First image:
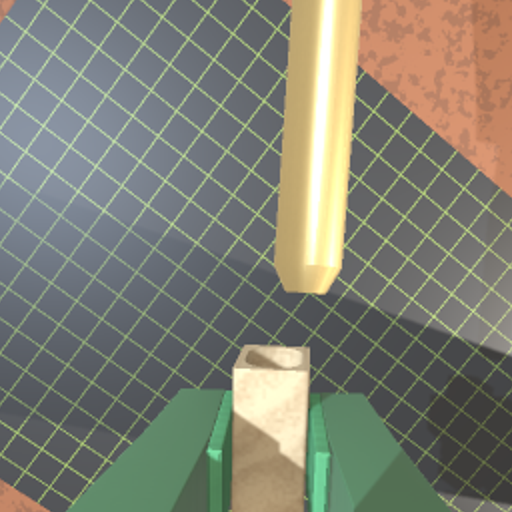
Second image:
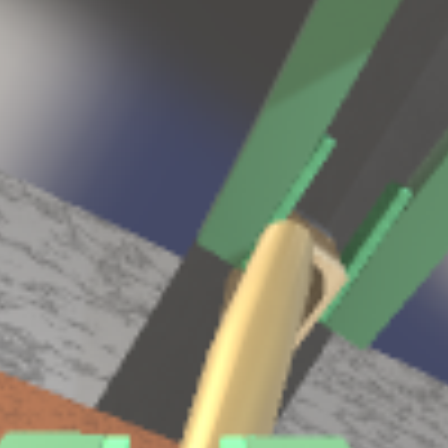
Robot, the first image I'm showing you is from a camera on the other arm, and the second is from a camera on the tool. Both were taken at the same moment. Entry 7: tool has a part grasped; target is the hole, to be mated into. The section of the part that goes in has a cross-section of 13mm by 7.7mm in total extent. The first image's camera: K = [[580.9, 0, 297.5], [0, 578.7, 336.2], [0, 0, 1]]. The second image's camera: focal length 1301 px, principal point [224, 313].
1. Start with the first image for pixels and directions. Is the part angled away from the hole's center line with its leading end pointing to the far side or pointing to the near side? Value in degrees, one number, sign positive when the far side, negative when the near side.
-8
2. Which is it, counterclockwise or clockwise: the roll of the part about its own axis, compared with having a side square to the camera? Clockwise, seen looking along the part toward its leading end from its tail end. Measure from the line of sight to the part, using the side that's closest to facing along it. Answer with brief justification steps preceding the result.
Across its leading end, its midline runs from [291, 291] to [317, 293]
Square to the camera, that would run from [289, 291] to [319, 293]
So it's rolled about 31° counterclockwise
Answer: Counterclockwise
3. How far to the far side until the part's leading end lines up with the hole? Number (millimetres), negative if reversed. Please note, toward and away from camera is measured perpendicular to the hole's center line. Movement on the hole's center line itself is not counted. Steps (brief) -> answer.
Leading end at [304, 292], hole at [274, 356]
Gap along the axis ≈ 12.1 mm
Pushed straight in, it lands at [301, 368]
Its miss has a component of 10.7 px to the near side
Scale that way ≈ 1.49 px/mm
Offset = 10.7 / 1.49 = 7.2 mm
Answer: 7.2
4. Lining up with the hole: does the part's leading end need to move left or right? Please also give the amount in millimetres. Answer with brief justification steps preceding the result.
Leading end at [304, 292], hole at [274, 356]
Gap along the axis ≈ 12.1 mm
Pushed straight in, it lands at [301, 368]
Its miss has a component of 27.4 px right
Scale that way ≈ 6.1 px/mm
Offset = 27.4 / 6.1 = 4.5 mm
Answer: Left, 4.5 mm
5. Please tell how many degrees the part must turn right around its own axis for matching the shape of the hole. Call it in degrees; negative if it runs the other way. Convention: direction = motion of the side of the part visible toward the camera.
-31
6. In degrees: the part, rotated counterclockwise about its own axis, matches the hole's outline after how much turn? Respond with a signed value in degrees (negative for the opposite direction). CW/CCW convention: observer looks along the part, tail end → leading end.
-31
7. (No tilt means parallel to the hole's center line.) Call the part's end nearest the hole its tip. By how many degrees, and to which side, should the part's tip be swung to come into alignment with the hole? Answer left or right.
2 degrees, right
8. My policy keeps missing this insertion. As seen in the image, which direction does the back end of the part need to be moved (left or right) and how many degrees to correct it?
Left, 2 degrees
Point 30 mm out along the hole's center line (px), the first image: [280, 174]
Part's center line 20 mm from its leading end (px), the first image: [314, 161]
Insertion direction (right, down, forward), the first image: [-0.04, 0.98, 0.20]
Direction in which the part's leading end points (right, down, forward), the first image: [-0.07, 1.00, 0.07]
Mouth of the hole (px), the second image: [283, 300]
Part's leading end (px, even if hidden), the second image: [286, 258]
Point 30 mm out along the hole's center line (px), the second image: [286, 344]
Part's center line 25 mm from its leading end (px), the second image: [269, 308]
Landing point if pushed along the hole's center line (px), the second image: [285, 245]
